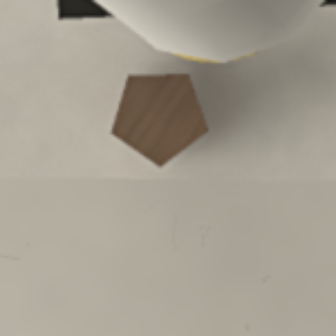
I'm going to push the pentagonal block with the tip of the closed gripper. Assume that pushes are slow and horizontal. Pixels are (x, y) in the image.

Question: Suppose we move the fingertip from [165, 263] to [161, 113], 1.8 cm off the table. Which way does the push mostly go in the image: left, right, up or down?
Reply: up

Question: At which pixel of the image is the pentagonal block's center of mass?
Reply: [160, 115]

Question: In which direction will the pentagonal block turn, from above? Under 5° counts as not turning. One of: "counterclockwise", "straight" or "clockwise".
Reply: straight
